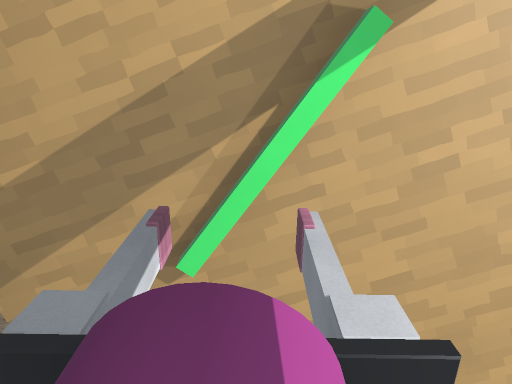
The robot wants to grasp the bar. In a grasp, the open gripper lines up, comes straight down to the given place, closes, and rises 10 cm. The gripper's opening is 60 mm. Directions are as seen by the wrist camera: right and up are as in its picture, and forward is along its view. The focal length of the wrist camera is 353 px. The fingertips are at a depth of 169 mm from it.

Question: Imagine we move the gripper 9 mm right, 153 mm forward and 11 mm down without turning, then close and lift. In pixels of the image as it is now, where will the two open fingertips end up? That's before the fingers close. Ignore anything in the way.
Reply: (221, 222) and (287, 223)

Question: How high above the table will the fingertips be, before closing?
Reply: 6 mm

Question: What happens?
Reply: A finger hits the bar on the way in.

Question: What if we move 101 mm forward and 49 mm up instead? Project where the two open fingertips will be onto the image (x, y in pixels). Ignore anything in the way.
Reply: (202, 149) and (281, 151)

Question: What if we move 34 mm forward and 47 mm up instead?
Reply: (185, 140) and (289, 142)

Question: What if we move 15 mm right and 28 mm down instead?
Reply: (201, 287) and (327, 288)

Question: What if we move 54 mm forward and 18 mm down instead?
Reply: (191, 247) and (286, 249)
